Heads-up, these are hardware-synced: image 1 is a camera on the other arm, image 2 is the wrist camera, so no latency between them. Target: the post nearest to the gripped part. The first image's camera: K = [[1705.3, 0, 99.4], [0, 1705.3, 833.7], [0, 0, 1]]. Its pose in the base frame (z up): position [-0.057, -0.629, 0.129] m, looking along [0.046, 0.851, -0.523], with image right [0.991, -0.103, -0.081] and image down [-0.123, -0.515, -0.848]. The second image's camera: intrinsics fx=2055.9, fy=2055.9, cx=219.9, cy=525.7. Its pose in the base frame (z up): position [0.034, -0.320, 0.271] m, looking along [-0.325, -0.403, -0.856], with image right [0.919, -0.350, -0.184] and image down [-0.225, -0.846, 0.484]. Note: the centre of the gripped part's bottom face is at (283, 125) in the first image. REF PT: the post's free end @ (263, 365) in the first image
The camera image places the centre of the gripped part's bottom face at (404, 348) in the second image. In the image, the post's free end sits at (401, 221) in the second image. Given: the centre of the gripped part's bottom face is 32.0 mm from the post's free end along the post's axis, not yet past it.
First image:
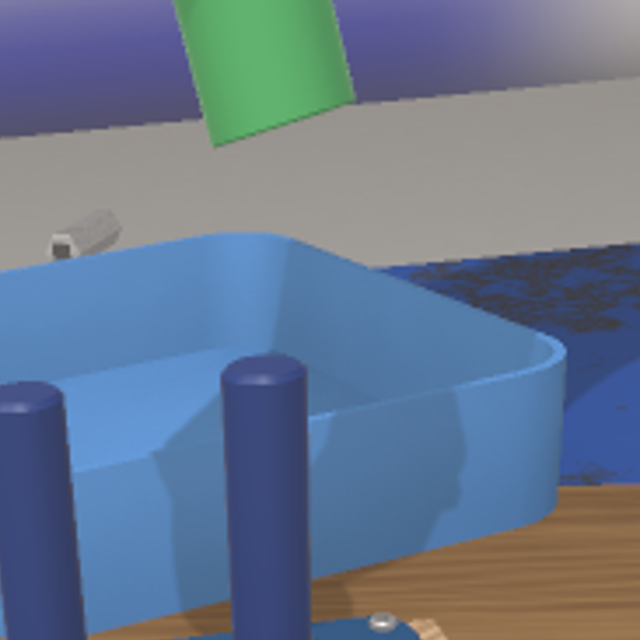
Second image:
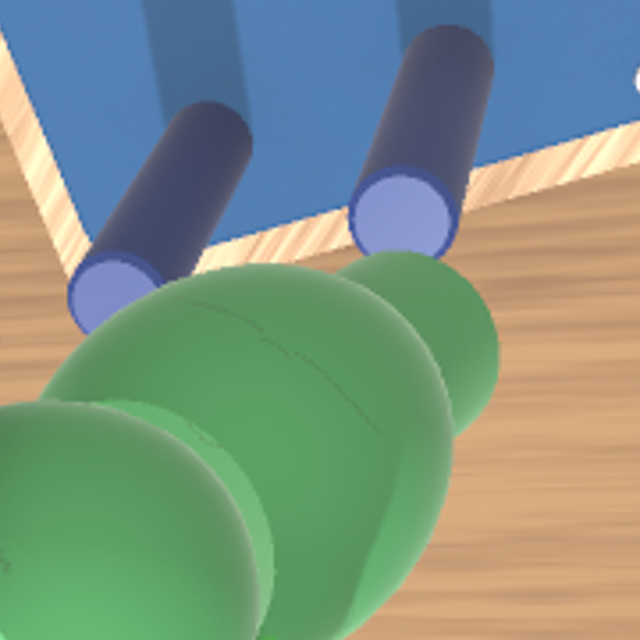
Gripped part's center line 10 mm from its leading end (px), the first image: (263, 46)
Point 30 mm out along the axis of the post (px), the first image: (256, 141)
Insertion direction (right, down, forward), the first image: [0.08, 0.85, 0.52]
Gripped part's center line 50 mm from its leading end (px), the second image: (173, 517)
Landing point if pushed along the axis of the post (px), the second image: (435, 229)
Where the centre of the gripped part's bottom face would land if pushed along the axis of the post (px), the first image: (289, 366)
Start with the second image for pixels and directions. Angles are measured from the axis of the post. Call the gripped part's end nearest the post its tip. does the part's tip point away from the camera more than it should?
yes
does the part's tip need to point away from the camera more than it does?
no
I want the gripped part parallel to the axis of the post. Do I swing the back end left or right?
Right
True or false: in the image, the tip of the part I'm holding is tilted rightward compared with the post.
True
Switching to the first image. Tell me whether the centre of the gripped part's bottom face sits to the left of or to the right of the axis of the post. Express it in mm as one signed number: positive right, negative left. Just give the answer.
3.6
